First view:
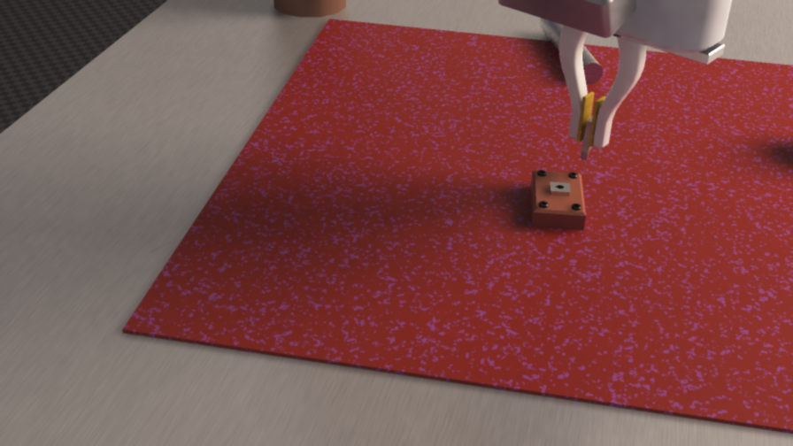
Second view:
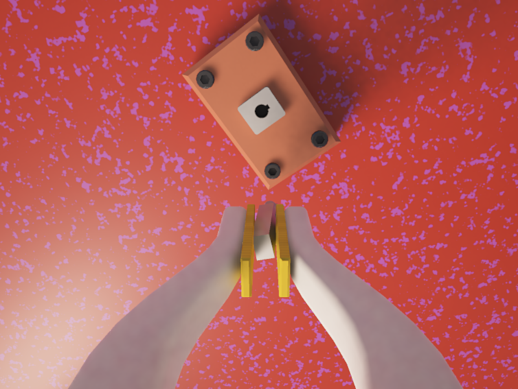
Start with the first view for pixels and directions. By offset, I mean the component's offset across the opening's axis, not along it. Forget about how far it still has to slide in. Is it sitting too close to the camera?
No
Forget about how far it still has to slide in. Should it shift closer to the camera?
Yes
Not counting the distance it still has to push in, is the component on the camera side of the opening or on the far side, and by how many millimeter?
On the far side, 27.3 mm.
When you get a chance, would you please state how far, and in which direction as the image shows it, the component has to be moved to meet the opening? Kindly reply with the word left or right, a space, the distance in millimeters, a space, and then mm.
left 11.6 mm
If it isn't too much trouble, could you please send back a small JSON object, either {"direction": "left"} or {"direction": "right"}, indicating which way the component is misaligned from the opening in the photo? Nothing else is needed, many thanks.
{"direction": "right"}
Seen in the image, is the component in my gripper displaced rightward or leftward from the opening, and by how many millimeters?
Rightward, 11.6 mm
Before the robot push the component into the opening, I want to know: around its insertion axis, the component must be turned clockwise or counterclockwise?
Counterclockwise
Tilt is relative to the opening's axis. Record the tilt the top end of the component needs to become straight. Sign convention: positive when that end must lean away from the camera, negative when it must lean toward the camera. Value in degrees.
2°
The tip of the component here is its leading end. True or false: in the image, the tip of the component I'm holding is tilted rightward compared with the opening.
False
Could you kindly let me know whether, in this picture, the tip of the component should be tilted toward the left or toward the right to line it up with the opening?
The tip should be tilted toward the right.
